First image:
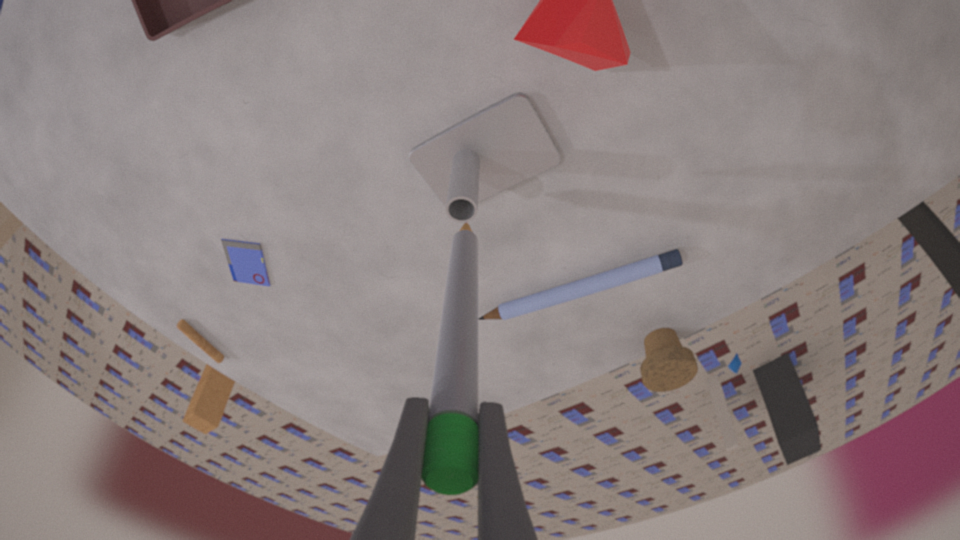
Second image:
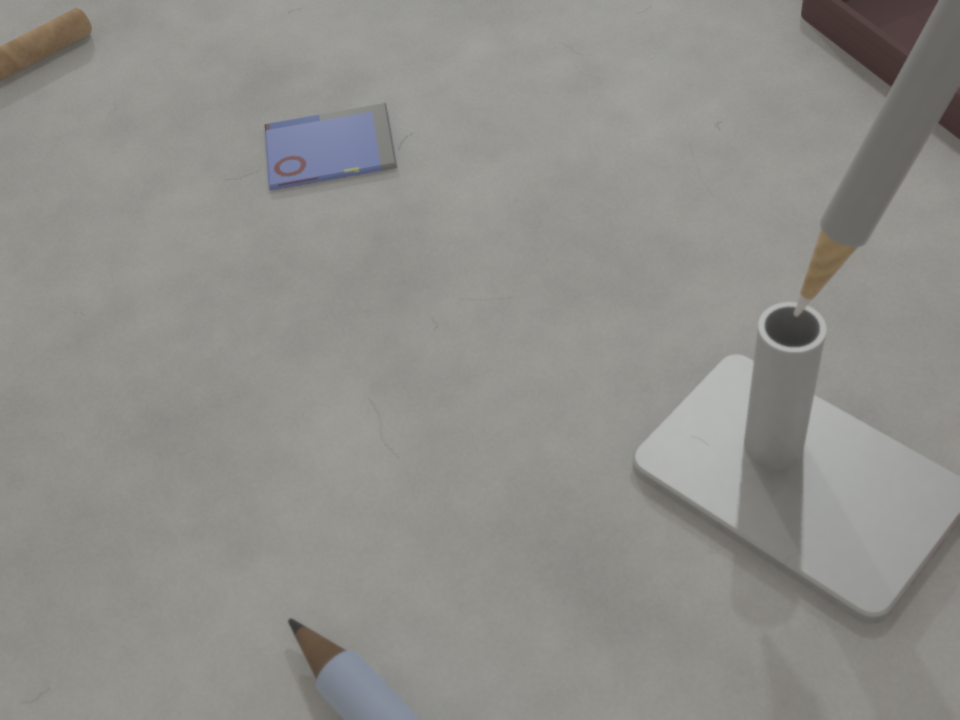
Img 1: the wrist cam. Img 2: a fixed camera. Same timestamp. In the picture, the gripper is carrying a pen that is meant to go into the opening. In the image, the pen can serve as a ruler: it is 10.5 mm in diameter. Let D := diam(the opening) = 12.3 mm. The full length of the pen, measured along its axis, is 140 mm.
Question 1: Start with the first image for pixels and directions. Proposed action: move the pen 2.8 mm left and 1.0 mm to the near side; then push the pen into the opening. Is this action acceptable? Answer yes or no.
No. Swing the pen's rear end 18° to the far side, pivoting on its leading end. Then make that move, and guide it straight in.
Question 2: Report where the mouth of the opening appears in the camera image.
(461, 209)
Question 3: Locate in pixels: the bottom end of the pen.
(466, 221)
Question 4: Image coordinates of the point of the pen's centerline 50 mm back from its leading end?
(463, 269)
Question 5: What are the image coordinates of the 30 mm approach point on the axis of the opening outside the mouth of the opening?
(457, 252)
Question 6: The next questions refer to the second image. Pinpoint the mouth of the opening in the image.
(792, 326)
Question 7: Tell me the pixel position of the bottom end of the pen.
(796, 314)
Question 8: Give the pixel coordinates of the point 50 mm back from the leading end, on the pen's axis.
(899, 131)
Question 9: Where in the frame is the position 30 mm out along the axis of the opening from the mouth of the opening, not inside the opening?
(807, 231)
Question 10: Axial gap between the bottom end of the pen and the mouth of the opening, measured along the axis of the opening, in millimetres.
7.4 mm
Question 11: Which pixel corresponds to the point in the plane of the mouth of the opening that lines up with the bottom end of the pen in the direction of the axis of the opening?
(792, 336)
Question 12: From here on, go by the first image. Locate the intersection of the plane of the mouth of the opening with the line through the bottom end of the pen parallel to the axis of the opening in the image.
(467, 212)
